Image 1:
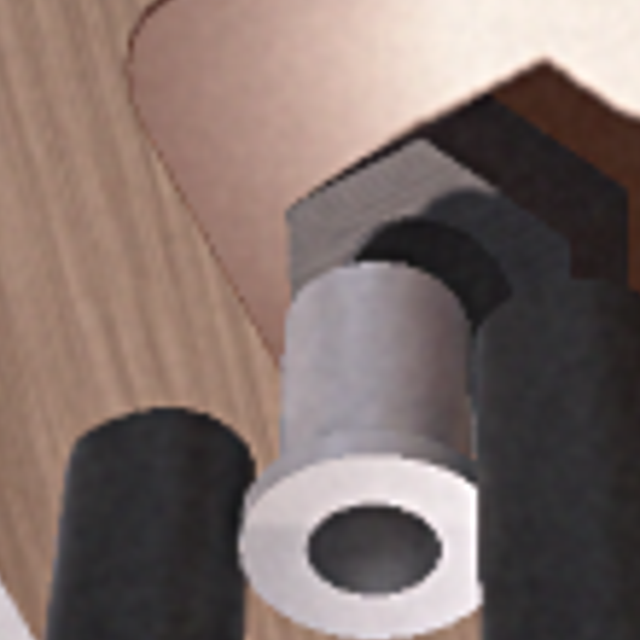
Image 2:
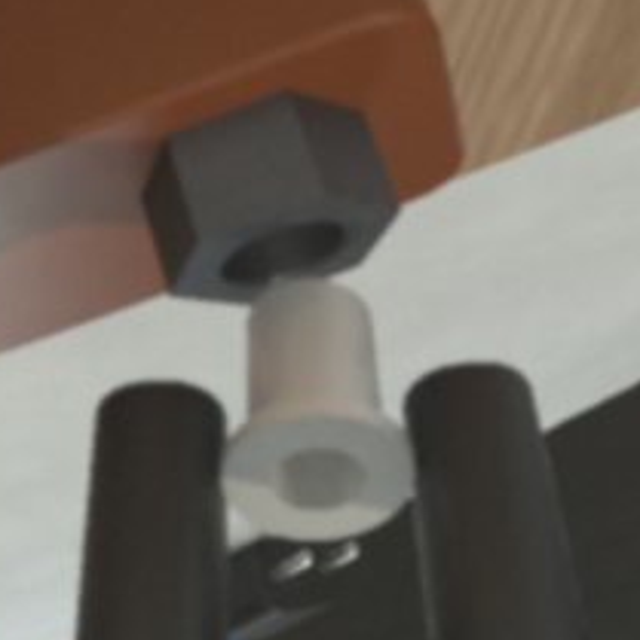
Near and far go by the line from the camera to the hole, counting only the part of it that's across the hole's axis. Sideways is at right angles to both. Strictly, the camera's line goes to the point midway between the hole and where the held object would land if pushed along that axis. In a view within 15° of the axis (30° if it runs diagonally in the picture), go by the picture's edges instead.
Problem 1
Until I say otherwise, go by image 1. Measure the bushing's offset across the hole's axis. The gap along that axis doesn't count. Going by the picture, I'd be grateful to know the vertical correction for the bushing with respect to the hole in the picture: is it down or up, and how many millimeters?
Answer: Down, 1 mm

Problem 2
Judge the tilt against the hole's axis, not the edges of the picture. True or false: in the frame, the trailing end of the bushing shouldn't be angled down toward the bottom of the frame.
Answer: True

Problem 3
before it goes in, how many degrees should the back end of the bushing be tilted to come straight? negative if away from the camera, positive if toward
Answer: -2°

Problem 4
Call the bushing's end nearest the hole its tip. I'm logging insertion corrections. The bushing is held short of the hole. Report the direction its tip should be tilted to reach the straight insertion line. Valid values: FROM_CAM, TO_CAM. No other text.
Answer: TO_CAM

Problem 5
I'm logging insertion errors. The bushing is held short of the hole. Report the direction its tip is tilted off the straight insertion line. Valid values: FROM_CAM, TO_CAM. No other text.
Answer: FROM_CAM
